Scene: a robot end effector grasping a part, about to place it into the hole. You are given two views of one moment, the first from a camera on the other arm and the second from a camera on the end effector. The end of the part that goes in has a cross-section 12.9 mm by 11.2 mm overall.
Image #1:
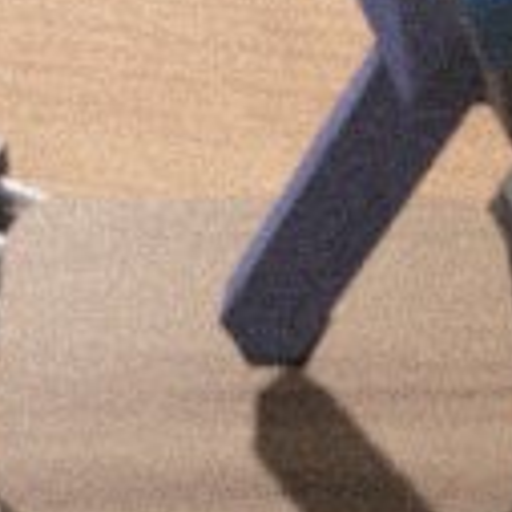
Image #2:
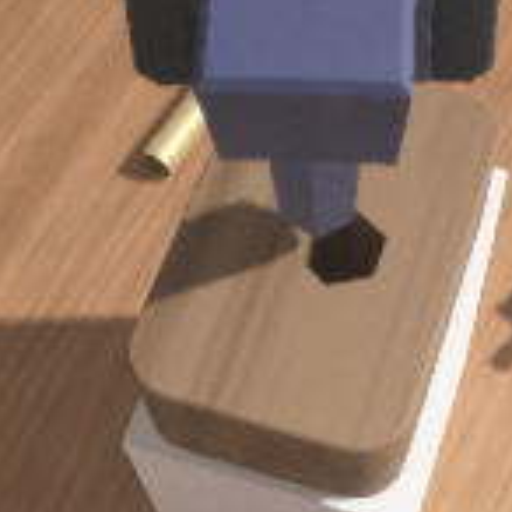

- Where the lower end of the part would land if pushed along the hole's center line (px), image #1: (259, 351)
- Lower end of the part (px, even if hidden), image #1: (261, 321)

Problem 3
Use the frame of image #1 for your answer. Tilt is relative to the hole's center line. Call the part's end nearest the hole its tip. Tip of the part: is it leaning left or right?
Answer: Left.

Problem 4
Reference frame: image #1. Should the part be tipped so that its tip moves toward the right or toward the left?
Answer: Its tip should move toward the right.
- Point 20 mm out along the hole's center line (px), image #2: (340, 172)
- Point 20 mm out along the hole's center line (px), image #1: (282, 243)
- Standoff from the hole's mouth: 8.3 mm

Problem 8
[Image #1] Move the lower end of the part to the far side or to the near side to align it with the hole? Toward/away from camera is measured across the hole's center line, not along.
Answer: Far side

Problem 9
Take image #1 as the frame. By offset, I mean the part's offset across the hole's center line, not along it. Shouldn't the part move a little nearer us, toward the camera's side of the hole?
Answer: No
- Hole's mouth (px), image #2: (341, 246)

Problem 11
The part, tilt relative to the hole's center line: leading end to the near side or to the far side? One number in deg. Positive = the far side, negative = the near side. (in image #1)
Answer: -10
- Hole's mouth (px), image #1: (275, 319)
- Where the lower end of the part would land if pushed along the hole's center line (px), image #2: (319, 227)

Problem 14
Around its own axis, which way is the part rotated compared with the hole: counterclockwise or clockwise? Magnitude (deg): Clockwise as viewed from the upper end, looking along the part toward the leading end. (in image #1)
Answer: 16° counterclockwise

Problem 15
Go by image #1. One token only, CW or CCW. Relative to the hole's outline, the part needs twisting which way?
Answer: CW

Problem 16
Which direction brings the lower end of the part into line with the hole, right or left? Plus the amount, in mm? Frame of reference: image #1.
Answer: 1.8 mm right
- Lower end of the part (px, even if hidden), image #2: (318, 198)
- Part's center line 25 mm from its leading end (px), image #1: (338, 203)
